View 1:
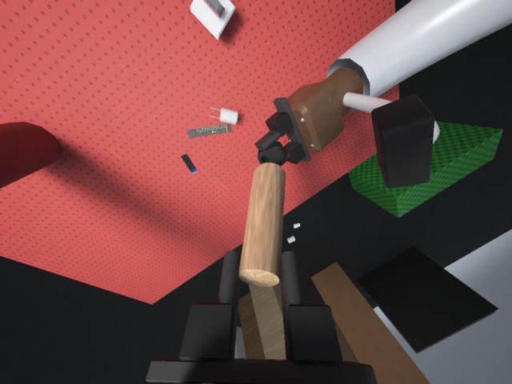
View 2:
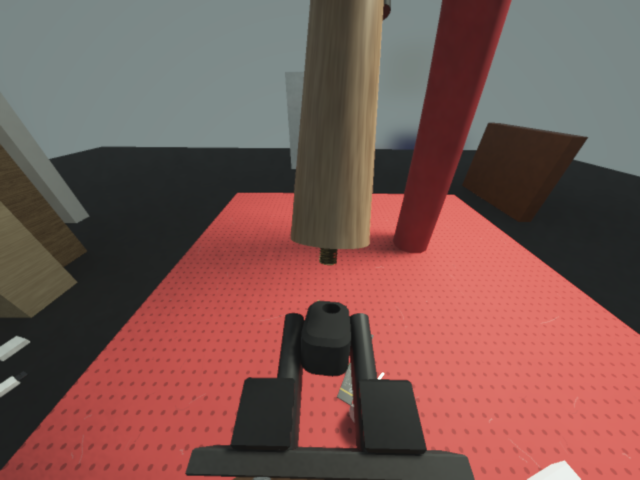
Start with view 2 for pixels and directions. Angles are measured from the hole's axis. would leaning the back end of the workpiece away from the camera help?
no

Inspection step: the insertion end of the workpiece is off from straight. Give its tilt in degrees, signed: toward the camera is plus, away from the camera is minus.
4°

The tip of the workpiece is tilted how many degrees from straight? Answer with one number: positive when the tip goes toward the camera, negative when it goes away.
+4°

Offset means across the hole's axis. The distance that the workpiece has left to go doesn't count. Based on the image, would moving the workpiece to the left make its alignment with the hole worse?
Yes

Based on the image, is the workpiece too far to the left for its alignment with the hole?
Yes

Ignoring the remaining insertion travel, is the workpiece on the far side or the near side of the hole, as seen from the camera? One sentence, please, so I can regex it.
It is on the near side.

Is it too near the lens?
Yes

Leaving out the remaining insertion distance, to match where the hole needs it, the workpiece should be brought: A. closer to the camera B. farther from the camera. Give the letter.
B
